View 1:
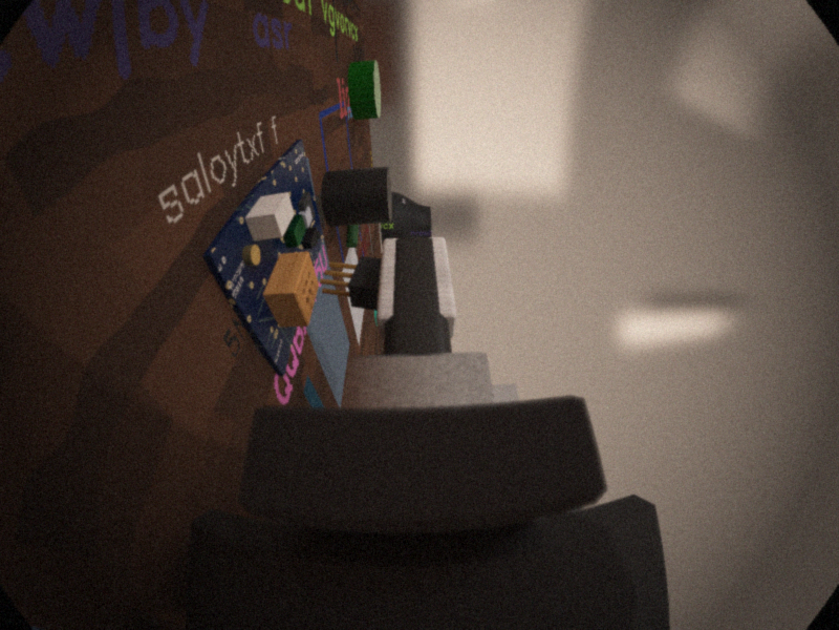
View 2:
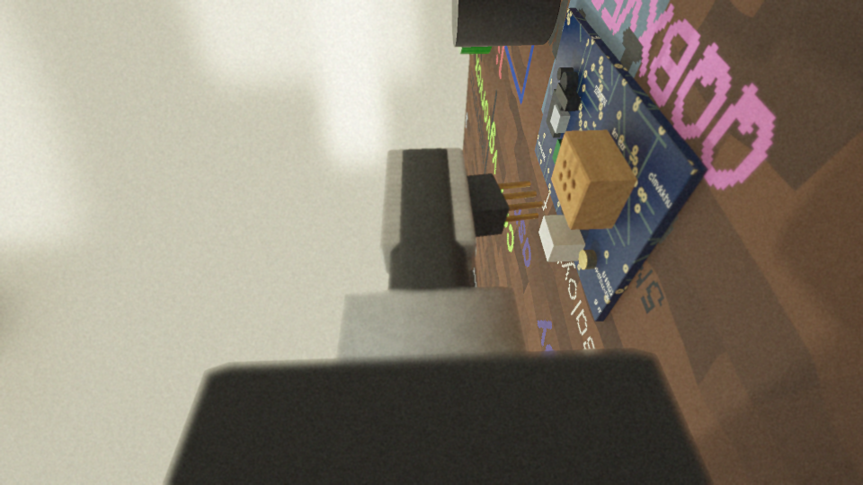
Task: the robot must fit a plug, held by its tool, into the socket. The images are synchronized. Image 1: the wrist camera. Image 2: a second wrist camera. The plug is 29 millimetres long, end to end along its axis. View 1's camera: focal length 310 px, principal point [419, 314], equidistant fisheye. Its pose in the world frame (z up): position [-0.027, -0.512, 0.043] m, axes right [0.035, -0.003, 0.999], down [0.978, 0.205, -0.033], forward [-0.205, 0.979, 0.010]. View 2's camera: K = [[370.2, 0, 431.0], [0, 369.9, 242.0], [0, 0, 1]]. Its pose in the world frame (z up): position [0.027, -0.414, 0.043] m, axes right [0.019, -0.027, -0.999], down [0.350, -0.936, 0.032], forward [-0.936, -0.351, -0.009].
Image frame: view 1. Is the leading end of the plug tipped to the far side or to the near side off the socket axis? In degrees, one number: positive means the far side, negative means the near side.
5
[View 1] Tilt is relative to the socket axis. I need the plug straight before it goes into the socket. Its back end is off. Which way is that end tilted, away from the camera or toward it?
Toward the camera.
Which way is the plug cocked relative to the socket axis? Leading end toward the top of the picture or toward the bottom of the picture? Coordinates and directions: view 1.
up
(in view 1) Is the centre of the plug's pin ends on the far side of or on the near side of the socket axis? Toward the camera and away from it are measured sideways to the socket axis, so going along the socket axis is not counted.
near side
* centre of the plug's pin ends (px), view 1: [326, 277]
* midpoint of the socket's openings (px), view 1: [308, 288]
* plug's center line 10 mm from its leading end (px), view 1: [360, 281]
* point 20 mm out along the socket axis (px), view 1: [376, 284]
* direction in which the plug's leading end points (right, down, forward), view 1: [-0.99, -0.15, 0.05]
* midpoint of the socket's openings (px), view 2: [566, 180]
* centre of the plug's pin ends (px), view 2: [533, 199]
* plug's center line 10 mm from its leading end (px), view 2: [491, 204]
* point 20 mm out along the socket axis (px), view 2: [476, 182]
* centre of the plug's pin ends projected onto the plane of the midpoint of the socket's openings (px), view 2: [562, 198]
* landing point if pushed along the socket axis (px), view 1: [303, 278]
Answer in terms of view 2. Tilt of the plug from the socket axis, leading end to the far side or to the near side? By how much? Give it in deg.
far side, 10°
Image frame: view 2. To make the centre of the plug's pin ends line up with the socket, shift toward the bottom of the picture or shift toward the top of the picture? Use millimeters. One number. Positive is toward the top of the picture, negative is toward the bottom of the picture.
4.1
